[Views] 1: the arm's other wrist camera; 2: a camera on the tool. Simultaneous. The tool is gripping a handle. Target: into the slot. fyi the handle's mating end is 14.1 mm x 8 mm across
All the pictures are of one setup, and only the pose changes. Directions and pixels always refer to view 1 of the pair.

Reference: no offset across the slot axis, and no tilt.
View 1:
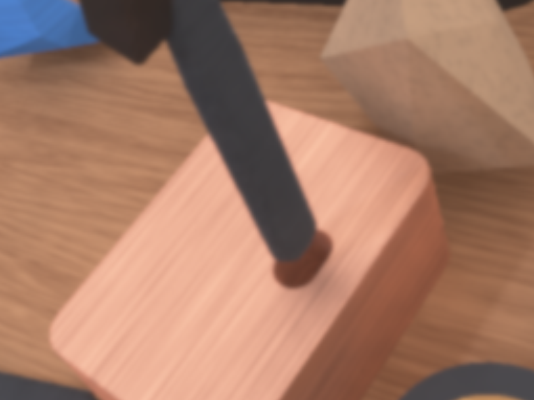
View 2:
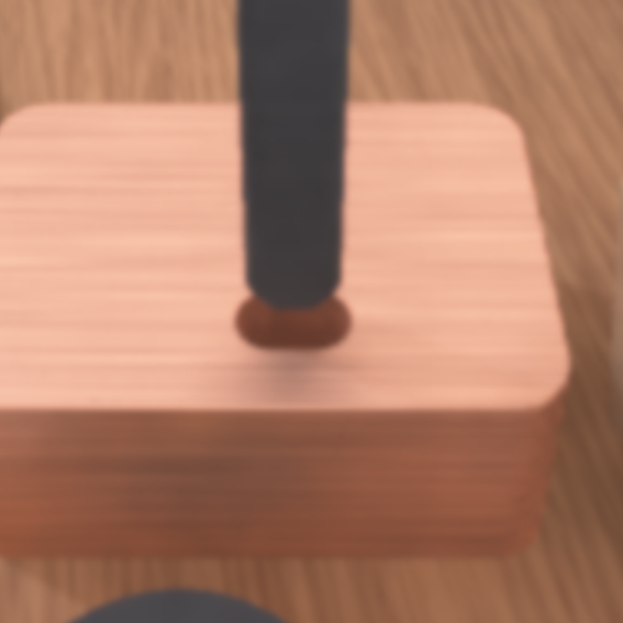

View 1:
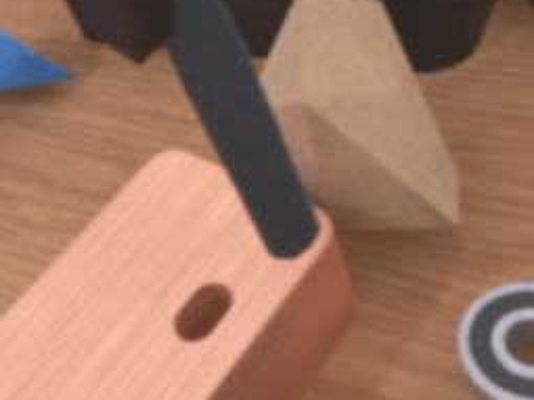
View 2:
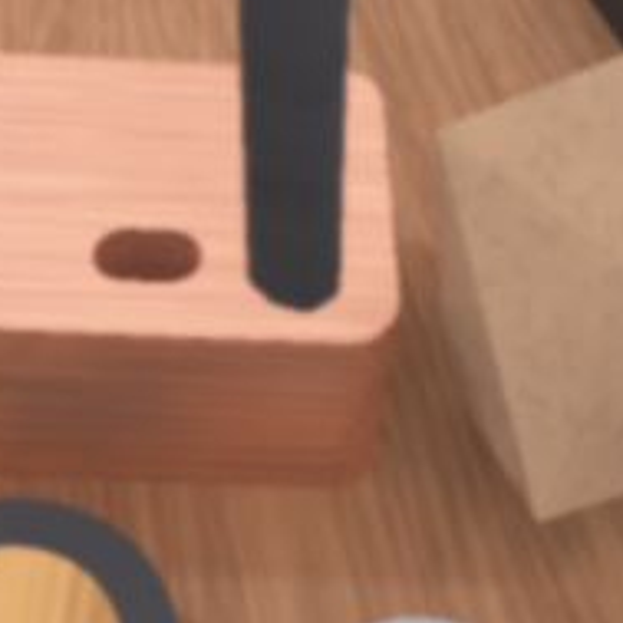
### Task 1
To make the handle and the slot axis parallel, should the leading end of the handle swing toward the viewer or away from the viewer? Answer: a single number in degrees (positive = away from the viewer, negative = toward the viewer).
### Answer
-1.8
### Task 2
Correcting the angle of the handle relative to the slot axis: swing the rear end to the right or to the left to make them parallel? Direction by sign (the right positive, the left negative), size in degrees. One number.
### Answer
3.1
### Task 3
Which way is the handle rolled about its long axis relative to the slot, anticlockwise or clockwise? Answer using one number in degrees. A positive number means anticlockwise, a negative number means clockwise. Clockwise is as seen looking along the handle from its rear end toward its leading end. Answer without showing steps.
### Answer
-20.7
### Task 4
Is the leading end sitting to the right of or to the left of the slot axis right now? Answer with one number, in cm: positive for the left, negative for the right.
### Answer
-2.69
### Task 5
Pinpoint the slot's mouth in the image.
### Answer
[203, 311]
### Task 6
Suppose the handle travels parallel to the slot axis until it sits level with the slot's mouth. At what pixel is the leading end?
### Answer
[305, 268]
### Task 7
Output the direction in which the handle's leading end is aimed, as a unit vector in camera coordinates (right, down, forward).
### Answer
[0.36, 0.65, 0.66]

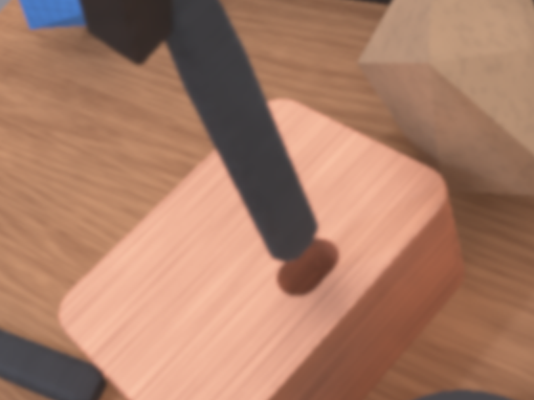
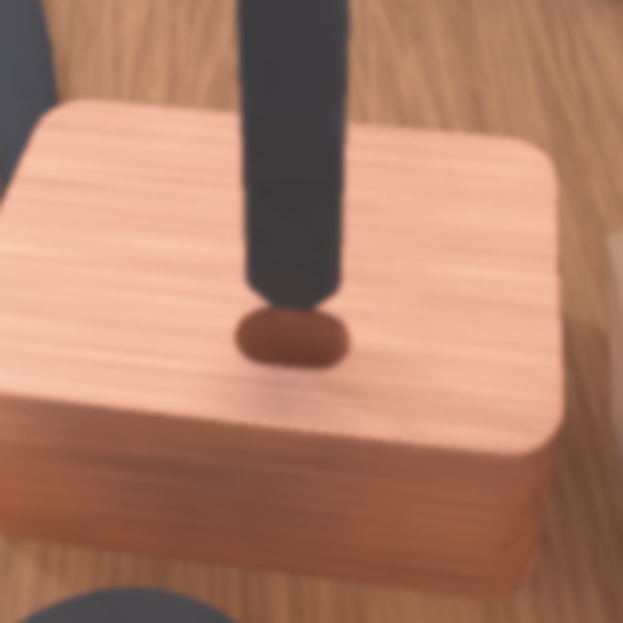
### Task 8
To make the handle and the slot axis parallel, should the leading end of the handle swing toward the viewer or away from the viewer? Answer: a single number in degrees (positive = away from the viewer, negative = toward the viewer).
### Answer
0.1
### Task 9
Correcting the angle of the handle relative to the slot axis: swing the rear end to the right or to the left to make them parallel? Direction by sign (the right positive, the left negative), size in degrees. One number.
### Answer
0.0
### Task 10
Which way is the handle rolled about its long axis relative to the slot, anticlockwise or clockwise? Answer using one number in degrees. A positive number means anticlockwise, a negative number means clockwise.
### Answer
0.0
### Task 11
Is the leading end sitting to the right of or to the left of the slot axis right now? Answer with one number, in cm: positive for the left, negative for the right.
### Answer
0.02
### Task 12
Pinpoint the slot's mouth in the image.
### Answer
[307, 266]
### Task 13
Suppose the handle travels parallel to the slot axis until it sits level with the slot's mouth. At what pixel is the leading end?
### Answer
[306, 265]
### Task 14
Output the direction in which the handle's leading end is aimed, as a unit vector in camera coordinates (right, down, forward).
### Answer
[0.36, 0.65, 0.66]

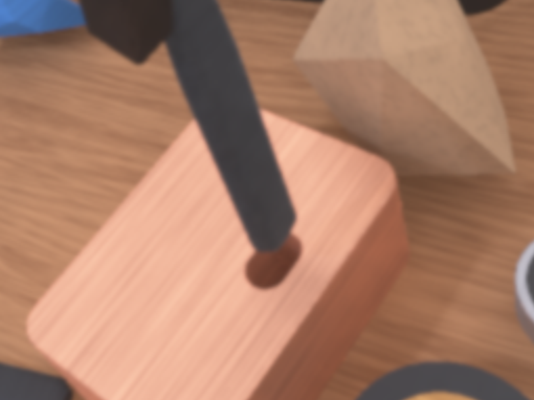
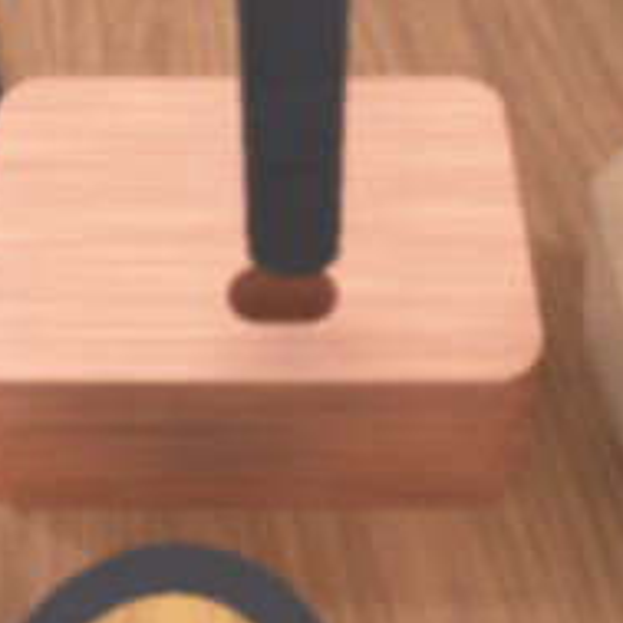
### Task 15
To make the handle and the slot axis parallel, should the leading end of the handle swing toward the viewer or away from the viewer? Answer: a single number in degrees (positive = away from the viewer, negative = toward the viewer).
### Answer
0.1
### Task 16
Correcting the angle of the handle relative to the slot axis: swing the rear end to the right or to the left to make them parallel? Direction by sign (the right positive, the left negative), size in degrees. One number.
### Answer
0.1
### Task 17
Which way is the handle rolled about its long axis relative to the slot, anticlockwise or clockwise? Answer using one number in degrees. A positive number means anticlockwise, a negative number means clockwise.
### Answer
0.0
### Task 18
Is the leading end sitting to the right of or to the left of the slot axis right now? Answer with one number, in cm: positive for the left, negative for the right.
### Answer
-0.29
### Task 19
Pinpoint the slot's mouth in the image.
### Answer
[273, 259]
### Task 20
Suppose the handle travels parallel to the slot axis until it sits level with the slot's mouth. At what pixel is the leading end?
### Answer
[285, 259]
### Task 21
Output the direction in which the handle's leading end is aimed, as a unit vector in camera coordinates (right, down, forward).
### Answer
[0.31, 0.63, 0.71]

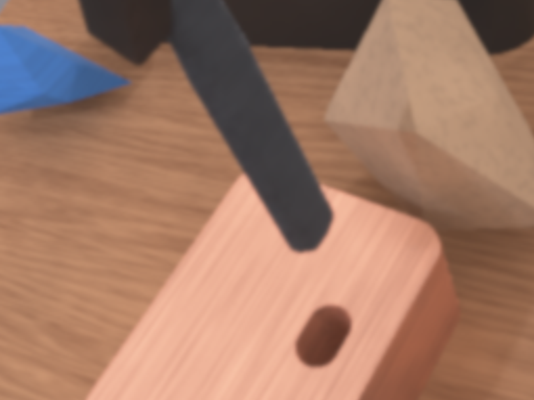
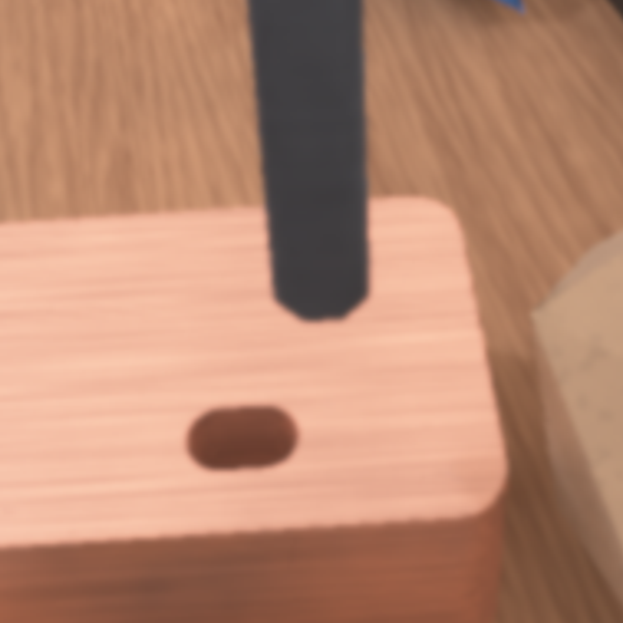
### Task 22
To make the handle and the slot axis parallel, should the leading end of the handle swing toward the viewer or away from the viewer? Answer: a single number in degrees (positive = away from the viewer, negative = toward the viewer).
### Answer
1.9
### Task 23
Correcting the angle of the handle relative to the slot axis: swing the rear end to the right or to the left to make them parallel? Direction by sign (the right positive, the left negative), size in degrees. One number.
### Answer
1.4
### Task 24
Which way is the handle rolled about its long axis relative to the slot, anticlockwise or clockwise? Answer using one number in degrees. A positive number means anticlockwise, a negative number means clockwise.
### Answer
-2.3
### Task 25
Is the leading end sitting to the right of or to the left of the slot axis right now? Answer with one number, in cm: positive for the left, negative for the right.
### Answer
-0.96
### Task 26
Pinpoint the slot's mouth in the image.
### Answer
[323, 335]
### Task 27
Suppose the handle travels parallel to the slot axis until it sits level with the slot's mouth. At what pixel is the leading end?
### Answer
[341, 287]
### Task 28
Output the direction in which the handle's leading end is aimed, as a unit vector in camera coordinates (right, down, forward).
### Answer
[0.41, 0.62, 0.66]

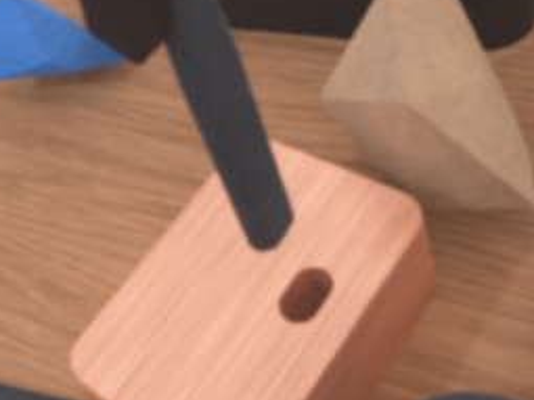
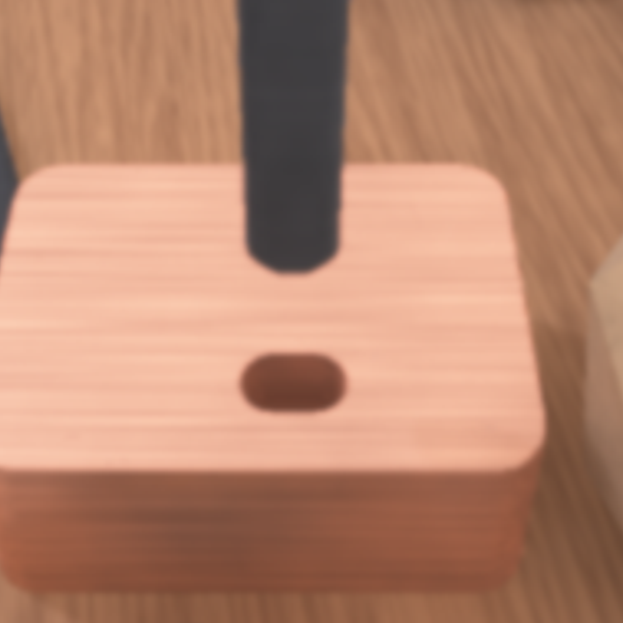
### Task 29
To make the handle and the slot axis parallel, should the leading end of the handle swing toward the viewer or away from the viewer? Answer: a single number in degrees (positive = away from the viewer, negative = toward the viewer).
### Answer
-2.2
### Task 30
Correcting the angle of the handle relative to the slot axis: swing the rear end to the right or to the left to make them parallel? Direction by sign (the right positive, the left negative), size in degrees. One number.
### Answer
-1.6
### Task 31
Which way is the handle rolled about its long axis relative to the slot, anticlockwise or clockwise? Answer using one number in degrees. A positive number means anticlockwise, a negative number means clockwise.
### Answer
0.0
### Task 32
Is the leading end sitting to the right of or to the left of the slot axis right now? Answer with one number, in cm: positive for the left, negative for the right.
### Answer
0.13
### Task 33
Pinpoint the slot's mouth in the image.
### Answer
[306, 294]
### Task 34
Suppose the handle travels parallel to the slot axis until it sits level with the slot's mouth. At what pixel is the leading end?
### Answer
[299, 291]
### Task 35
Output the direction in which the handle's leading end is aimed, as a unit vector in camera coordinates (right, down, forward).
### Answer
[0.30, 0.63, 0.72]
